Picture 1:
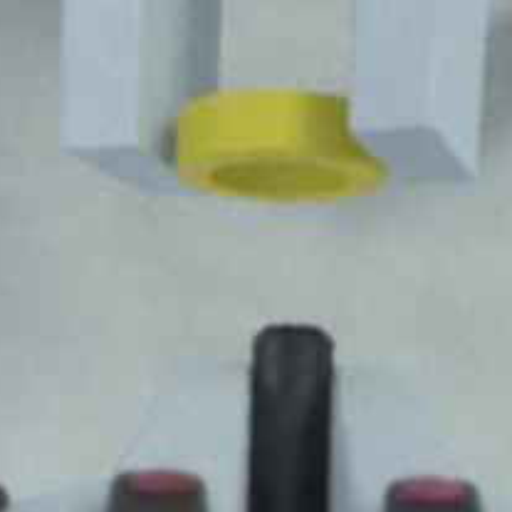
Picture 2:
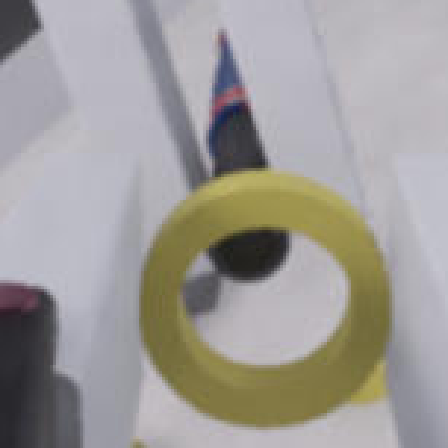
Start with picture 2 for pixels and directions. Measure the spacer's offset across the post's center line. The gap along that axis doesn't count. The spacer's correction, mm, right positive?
-1.6 mm
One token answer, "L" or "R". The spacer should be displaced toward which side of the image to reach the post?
L
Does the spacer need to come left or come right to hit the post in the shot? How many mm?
Left, 1.6 mm
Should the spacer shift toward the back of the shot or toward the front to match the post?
Toward the back
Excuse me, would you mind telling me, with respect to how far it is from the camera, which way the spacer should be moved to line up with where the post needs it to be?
Farther from the camera
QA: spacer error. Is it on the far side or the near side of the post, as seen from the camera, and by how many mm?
Near side, 1.2 mm
